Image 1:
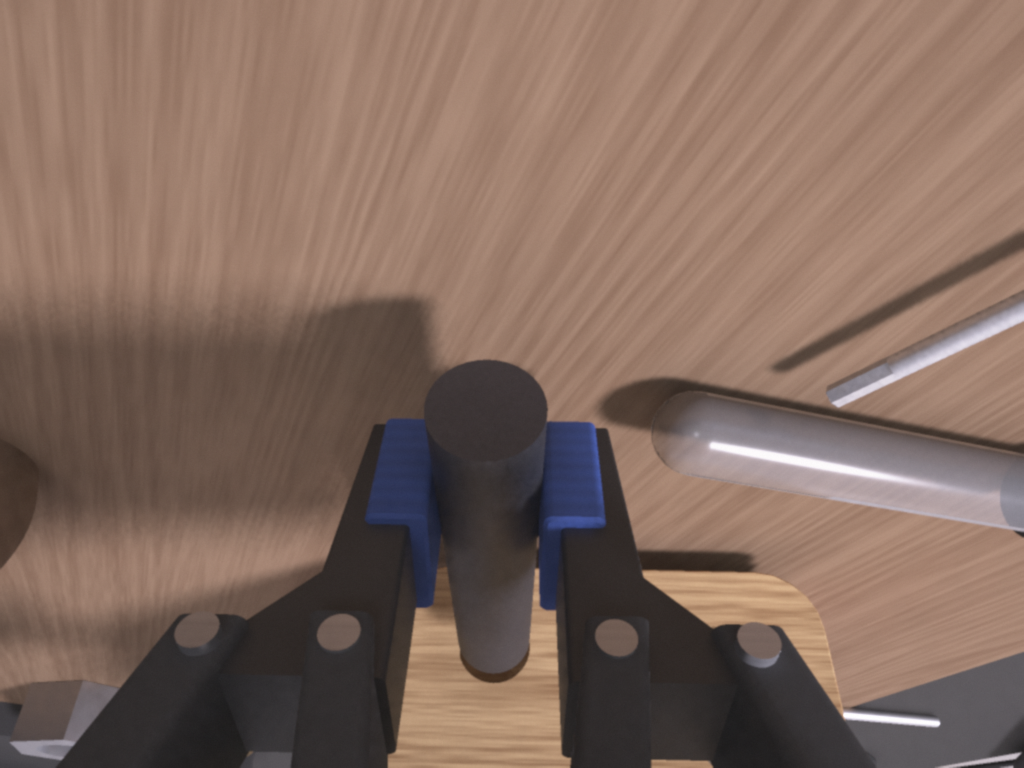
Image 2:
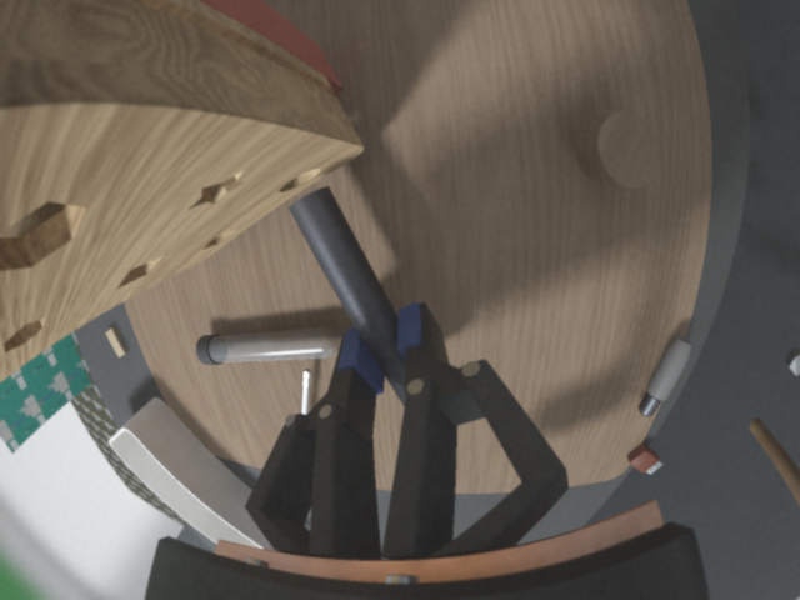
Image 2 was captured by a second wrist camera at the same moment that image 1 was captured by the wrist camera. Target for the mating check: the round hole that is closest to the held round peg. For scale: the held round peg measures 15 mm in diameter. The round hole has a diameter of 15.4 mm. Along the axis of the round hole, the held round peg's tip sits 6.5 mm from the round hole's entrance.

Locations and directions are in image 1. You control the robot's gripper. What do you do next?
It's lined up and straight, so slide it straight in.
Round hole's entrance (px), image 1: (494, 646)
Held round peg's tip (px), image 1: (493, 636)
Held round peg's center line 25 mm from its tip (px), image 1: (492, 591)
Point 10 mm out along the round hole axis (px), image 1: (493, 630)
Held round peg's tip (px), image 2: (308, 197)
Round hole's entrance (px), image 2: (300, 180)
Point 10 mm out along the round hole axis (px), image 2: (313, 206)
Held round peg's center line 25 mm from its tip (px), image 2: (344, 263)
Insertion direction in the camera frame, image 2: [-0.45, -0.85, -0.29]
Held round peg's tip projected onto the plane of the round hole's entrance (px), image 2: (300, 180)
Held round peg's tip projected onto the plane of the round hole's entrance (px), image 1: (494, 646)
